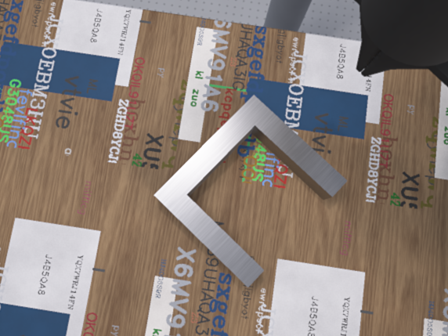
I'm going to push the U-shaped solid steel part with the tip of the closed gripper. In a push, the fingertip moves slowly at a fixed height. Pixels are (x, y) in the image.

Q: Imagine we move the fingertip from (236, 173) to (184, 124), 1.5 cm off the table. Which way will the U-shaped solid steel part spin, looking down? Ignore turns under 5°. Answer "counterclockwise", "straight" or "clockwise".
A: straight
